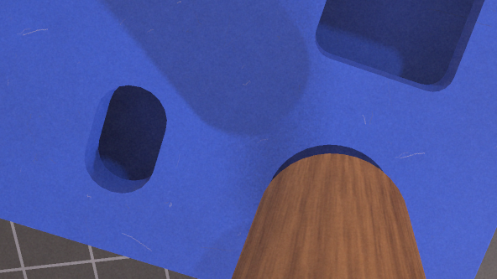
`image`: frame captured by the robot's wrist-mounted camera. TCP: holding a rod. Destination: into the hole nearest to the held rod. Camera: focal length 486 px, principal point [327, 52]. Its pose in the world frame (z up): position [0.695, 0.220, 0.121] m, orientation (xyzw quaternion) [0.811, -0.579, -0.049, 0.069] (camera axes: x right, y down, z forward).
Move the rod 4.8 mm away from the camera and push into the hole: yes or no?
Yes. It's already straight, so go ahead.
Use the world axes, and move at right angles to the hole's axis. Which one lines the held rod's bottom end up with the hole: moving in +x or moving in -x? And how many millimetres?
-x, 4.7 mm
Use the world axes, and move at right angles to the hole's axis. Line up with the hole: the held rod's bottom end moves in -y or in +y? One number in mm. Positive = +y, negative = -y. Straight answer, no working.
-1.2
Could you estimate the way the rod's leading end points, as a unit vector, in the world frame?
[0.00, -0.04, -1.00]
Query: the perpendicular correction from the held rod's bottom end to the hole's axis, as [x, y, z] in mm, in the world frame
[-4.7, -1.2, 0.0]
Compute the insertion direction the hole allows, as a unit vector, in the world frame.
[0.00, 0.00, -1.00]
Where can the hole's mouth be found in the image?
[329, 205]
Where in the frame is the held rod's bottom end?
[332, 226]
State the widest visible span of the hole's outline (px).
128 px
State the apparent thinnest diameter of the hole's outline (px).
118 px
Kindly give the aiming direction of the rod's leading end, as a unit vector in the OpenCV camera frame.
[0.03, -0.16, 0.99]
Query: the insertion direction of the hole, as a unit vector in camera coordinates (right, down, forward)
[0.00, -0.17, 0.99]
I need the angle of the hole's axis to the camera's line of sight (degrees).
27°
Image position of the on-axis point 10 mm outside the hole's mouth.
[330, 231]
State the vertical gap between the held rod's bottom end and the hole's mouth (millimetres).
16.9 mm
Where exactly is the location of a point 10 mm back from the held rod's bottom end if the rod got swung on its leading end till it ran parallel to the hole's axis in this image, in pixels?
[333, 261]
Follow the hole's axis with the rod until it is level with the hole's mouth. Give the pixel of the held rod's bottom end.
[331, 183]
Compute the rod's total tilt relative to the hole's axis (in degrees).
2°
